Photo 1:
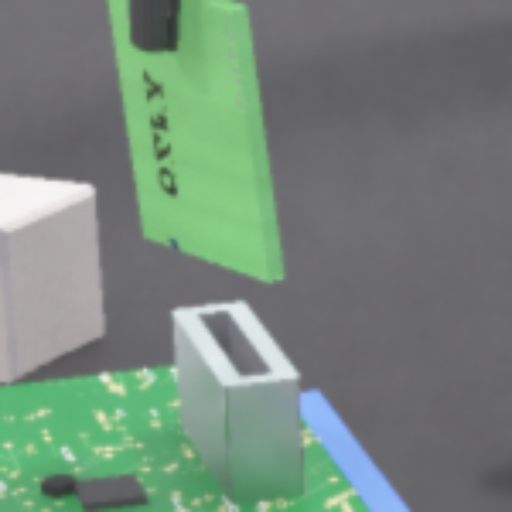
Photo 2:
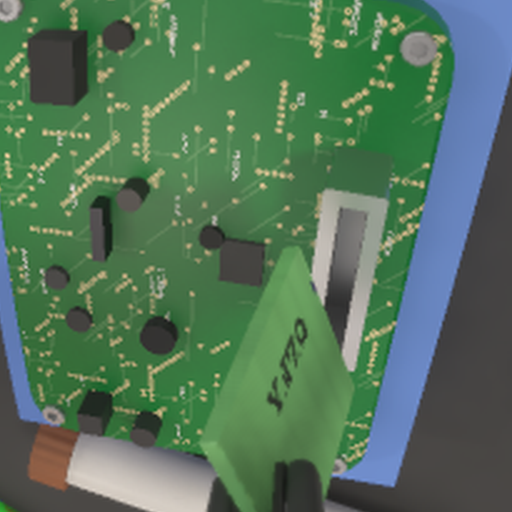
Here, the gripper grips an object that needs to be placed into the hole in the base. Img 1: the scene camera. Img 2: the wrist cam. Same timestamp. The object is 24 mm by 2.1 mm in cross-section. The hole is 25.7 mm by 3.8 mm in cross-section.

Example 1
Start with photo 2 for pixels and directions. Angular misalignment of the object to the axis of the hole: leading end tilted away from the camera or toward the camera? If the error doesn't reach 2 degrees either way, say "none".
toward
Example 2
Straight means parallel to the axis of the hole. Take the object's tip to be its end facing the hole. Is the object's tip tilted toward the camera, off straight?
Yes.
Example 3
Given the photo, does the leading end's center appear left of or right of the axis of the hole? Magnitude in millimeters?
left, 1.6 mm
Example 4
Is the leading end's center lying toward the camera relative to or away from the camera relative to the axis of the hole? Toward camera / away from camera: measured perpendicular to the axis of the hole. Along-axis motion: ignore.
toward
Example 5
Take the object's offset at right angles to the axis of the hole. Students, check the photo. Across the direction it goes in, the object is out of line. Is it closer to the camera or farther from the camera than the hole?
Closer
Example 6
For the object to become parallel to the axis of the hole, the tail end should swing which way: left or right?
right
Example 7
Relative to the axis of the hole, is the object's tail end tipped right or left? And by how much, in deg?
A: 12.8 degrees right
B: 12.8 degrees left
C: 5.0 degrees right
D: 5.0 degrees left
D
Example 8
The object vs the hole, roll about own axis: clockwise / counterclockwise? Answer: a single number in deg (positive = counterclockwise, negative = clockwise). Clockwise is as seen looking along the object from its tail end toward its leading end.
24.7
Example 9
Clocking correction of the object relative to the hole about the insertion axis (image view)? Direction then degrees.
CW 24.7 deg
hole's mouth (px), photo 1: (234, 342)
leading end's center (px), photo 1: (213, 257)
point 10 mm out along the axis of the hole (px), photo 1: (228, 258)
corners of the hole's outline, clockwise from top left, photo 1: (195, 313), (227, 309), (274, 373), (240, 377)
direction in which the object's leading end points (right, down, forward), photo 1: [0.11, 0.93, 0.36]
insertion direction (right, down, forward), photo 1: [0.04, 0.96, 0.28]
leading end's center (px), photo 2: (322, 321)
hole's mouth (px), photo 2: (340, 287)
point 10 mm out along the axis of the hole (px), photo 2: (332, 331)
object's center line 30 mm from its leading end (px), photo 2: (259, 506)
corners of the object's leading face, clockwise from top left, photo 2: (284, 247), (299, 244), (355, 386), (341, 387)
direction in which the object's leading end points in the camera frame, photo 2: [0.20, -0.74, 0.65]
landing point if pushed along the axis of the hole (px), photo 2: (330, 278)
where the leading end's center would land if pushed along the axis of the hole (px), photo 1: (218, 341)
